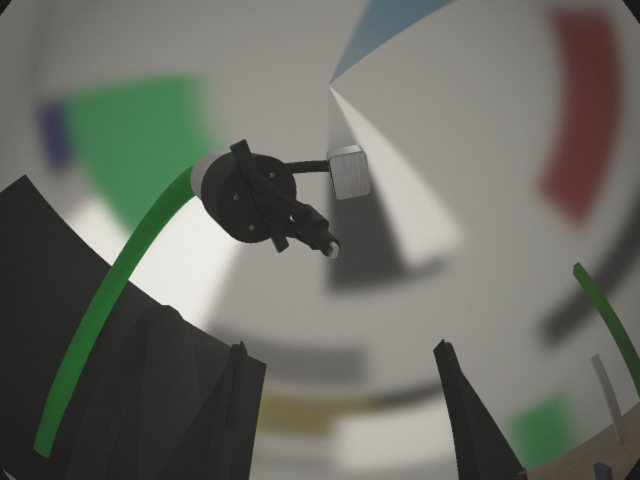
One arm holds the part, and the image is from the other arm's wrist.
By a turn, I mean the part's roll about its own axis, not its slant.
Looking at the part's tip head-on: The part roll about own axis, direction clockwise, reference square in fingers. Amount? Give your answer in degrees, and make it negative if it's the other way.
+28
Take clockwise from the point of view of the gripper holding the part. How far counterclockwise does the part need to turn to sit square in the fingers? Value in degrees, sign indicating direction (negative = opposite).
-28
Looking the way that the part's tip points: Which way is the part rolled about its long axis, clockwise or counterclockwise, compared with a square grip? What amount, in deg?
28° counterclockwise
